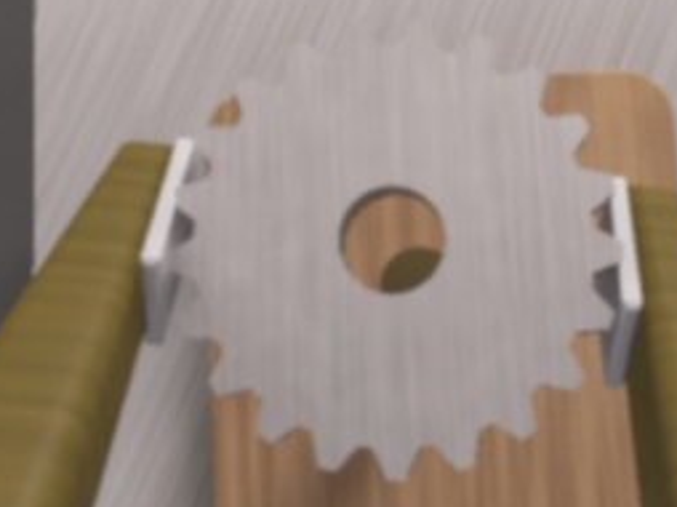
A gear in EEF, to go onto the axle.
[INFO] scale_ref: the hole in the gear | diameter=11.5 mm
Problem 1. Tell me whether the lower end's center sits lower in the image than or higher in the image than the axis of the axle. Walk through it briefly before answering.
Lower end at [396, 247], axle at [419, 287]
Gap along the axis ≈ 15.3 mm
Pushed straight on, it lands at [395, 257]
Its miss has a component of 30.4 px toward the top of the picture
Scale that way ≈ 8.28 px/mm
Offset = 30.4 / 8.28 = 3.7 mm
So: higher

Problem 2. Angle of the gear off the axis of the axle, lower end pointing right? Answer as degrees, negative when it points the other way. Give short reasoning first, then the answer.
Lower end at [396, 247]
10 mm back along its center line: [390, 236]
If it were straight, that would be at [397, 239]
The difference has a component of 7.8 px left
At about 9.57 px/mm, that's 7.8 / 9.57 = 0.8 mm
Its upper end leans asin(0.8 / 10) = 5° that way, so its lower end points right
So: 5

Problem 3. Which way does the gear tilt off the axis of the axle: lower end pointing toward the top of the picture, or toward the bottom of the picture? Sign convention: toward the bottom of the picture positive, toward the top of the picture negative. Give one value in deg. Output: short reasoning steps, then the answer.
Lower end at [396, 247]
10 mm back along its center line: [390, 236]
If it were straight, that would be at [397, 239]
The difference has a component of 3.0 px toward the top of the picture
At about 9.65 px/mm, that's 3.0 / 9.65 = 0.3 mm
Its upper end leans asin(0.3 / 10) = 2° that way, so its lower end points toward the bottom of the picture
So: 2
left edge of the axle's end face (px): [379, 287]
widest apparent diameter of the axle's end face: 83 px
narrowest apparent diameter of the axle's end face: 81 px
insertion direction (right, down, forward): [0.02, 0.23, 0.97]
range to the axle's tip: 16.7 cm
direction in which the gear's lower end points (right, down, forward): [0.10, 0.26, 0.96]
